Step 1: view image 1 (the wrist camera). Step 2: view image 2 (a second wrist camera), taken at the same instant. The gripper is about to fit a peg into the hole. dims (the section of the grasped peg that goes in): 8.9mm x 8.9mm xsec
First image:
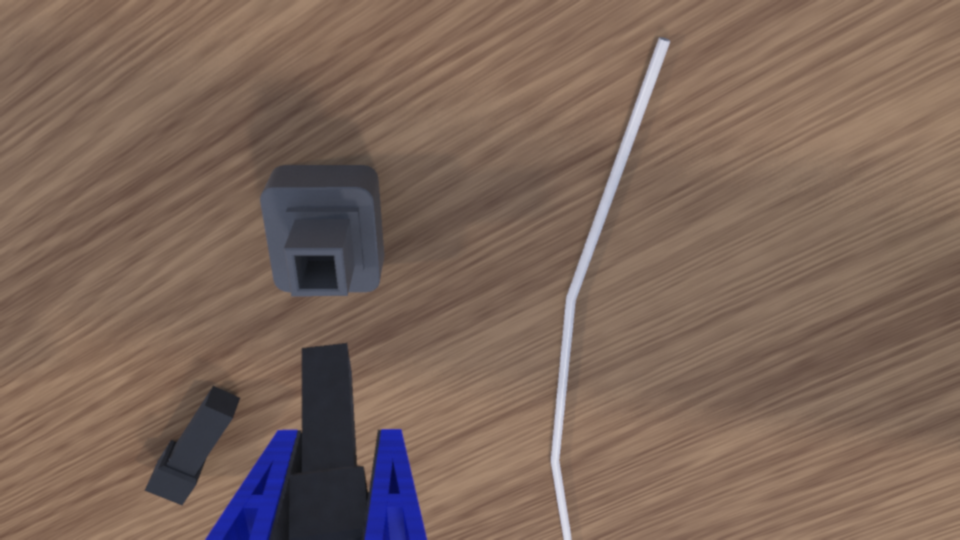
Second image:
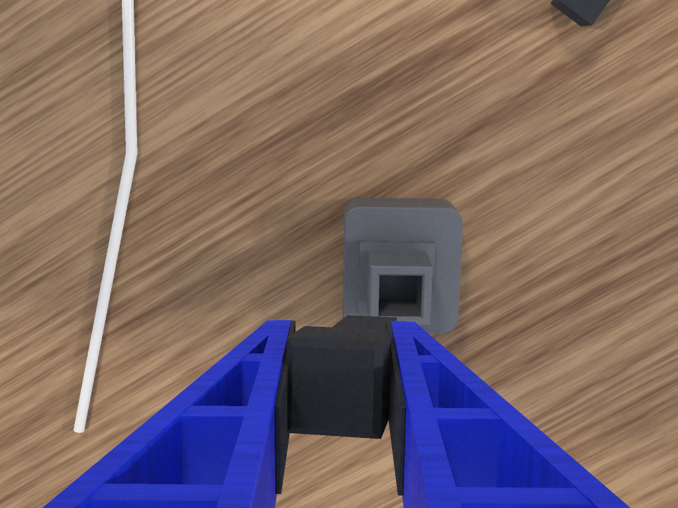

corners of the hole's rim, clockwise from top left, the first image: (293, 256), (333, 256), (337, 289), (298, 289)
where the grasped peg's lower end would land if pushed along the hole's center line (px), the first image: (347, 276)
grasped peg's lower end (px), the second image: (371, 341)
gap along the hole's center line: 30 mm
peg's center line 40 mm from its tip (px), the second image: (335, 386)

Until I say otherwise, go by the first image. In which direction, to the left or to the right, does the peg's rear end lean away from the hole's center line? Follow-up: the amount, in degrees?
right, 12°

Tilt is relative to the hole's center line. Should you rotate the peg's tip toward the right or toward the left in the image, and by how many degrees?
Toward the right, 12°

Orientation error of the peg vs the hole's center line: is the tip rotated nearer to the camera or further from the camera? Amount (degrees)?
nearer, 8°

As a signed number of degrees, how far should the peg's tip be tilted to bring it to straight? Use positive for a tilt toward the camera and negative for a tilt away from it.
-8°
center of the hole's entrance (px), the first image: (316, 273)
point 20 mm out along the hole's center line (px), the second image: (407, 327)
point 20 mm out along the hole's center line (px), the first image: (300, 325)
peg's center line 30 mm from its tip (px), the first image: (331, 492)
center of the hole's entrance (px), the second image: (400, 296)
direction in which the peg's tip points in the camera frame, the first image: [-0.16, -0.69, 0.71]

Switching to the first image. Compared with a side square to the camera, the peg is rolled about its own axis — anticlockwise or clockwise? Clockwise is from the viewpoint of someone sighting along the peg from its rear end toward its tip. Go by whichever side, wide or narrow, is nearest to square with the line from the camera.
anticlockwise
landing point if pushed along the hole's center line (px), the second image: (366, 292)
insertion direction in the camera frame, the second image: [0.01, -0.24, 0.97]
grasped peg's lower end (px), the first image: (327, 359)

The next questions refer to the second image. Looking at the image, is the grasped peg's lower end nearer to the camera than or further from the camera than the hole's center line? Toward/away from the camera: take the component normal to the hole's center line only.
nearer

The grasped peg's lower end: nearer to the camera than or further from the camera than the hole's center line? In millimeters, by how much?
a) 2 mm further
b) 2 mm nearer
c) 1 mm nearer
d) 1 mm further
b

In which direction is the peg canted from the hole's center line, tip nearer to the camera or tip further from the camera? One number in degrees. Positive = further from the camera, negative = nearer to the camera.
13

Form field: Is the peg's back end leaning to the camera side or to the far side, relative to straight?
The back end leans 13° to the camera side.
